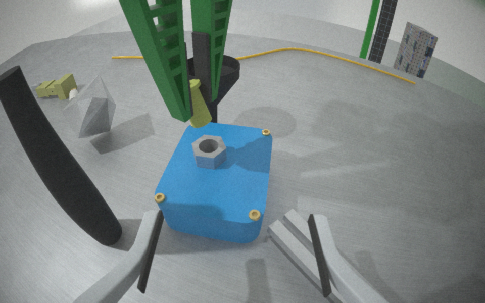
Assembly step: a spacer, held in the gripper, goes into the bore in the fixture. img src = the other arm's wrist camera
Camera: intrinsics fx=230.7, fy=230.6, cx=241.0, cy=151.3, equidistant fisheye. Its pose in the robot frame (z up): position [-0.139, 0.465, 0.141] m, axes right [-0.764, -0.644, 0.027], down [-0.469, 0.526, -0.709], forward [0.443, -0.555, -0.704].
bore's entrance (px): (208, 145)
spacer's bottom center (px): (202, 121)
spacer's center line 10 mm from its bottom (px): (195, 107)
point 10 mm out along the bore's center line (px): (207, 133)
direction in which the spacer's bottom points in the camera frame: [0.30, 0.75, 0.59]
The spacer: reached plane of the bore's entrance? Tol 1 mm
no
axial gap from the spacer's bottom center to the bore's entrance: 19.1 mm
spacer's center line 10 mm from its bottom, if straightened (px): (200, 107)
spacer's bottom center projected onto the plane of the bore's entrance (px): (204, 145)
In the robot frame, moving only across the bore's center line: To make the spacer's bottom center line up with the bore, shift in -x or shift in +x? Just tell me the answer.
-x
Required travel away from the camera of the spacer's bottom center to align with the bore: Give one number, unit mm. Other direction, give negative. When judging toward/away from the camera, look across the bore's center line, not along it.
-0.5
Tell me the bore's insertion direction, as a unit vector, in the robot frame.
[0.00, 0.00, -1.00]
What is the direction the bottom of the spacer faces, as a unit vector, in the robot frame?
[-0.32, -0.13, -0.94]
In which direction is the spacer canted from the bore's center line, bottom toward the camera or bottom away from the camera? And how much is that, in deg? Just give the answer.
toward, 10°
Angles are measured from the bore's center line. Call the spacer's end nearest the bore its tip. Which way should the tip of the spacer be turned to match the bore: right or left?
Left
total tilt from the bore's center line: 20°
